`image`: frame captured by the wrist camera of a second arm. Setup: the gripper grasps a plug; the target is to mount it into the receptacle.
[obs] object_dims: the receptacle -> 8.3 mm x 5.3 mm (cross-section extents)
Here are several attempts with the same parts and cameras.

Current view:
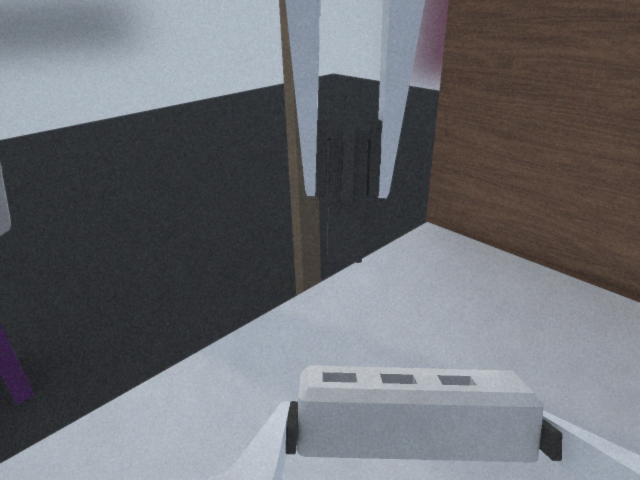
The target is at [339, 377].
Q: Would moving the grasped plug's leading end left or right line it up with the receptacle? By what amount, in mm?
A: 0.0 mm
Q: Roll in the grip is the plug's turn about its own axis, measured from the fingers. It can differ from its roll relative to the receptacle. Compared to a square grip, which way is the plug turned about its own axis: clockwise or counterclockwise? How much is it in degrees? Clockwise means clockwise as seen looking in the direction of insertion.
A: 0°
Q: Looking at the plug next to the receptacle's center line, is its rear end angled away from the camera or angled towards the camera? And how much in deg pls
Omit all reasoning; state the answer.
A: 0°
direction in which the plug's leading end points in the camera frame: [-0.03, 0.99, 0.15]

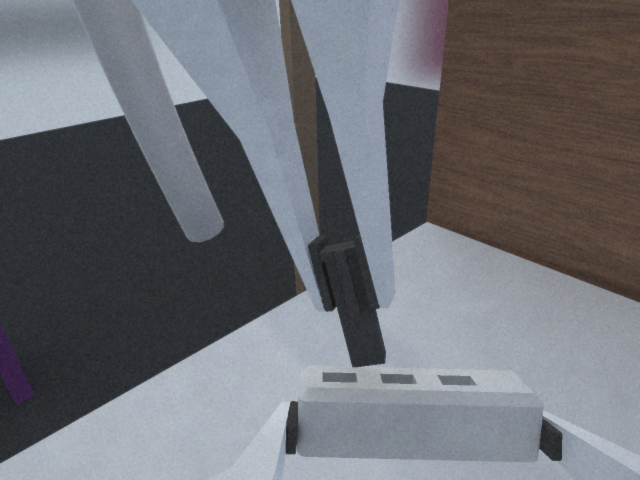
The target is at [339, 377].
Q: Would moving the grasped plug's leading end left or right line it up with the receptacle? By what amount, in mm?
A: left, 7.1 mm
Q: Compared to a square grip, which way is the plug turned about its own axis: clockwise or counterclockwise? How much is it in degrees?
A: counterclockwise, 13°
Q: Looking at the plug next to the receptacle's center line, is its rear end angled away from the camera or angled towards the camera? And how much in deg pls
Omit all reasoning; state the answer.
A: towards, 8°
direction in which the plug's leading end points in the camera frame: [0.24, 0.94, 0.25]

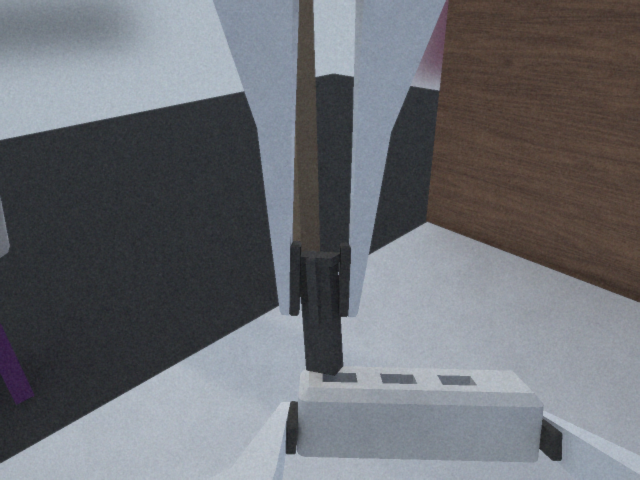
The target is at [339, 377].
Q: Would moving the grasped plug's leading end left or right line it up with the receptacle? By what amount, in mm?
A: right, 3.7 mm
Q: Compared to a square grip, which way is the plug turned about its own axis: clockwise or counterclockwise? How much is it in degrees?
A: clockwise, 26°
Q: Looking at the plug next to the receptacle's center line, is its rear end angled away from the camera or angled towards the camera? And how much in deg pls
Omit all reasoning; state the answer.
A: towards, 4°
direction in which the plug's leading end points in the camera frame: [0.06, 0.97, 0.22]

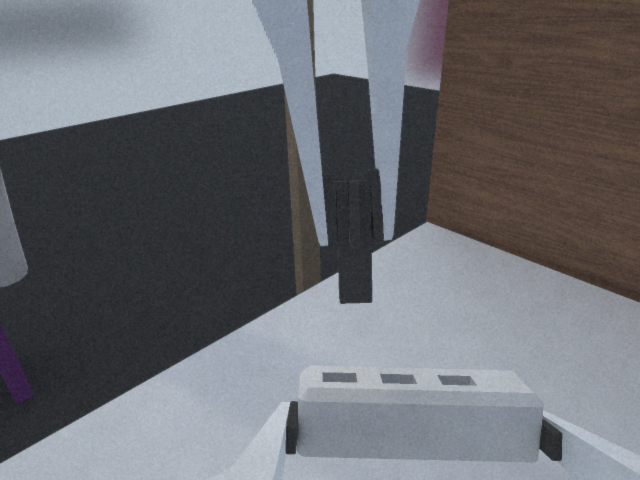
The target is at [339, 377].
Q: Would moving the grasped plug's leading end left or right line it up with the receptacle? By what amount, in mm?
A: left, 3.2 mm
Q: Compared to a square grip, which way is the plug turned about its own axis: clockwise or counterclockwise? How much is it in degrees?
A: 0°
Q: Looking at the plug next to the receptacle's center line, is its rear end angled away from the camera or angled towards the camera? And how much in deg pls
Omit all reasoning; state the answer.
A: 0°
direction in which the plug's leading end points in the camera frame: [0.04, 0.99, 0.15]

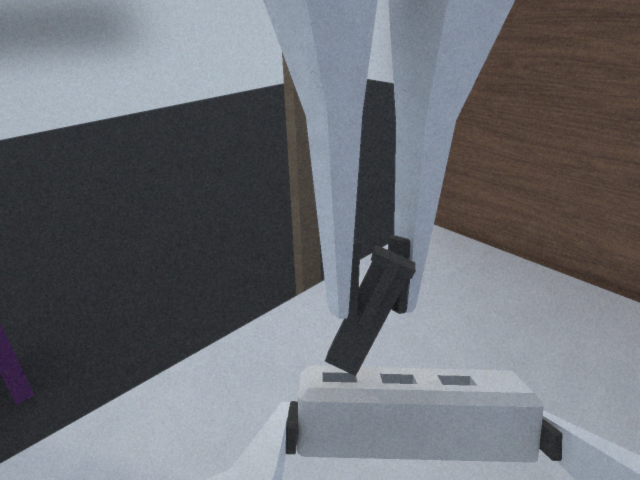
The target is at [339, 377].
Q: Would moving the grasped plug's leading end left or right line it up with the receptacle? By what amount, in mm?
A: left, 0.3 mm
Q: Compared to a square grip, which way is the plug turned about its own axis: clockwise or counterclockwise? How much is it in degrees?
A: clockwise, 32°
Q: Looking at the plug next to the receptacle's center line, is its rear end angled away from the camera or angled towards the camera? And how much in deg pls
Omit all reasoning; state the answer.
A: towards, 12°
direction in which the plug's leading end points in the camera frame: [-0.38, 0.86, 0.34]

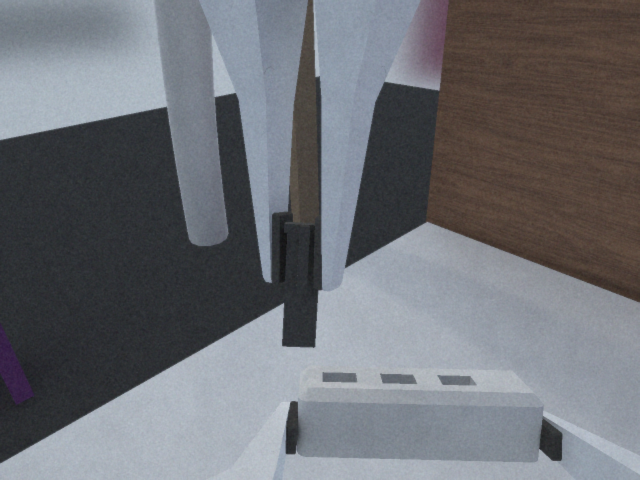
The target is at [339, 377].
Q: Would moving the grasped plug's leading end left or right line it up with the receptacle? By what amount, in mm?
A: right, 10.3 mm
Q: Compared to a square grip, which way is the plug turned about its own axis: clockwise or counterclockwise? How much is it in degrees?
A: counterclockwise, 30°
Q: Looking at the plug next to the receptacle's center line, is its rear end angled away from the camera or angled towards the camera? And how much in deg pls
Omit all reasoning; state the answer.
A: away, 1°
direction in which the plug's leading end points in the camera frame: [-0.06, 0.99, 0.12]

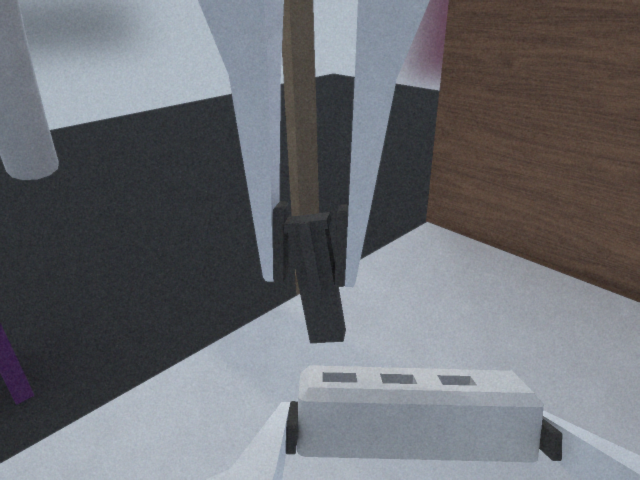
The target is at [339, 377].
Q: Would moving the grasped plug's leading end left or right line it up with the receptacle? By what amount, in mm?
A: right, 3.0 mm
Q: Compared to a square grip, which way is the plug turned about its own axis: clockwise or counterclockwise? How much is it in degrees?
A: clockwise, 3°
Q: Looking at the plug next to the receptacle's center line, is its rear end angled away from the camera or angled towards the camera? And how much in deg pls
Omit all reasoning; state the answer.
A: towards, 11°
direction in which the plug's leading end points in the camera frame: [0.16, 0.93, 0.33]
